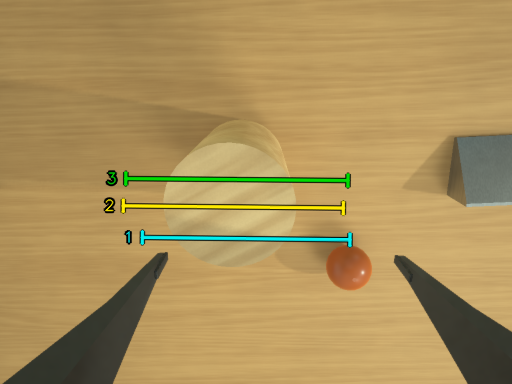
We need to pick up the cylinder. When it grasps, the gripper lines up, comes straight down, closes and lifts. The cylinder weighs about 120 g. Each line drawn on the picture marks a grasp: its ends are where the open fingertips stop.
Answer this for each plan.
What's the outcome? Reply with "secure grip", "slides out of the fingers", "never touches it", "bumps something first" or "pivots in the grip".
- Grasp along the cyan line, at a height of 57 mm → slides out of the fingers
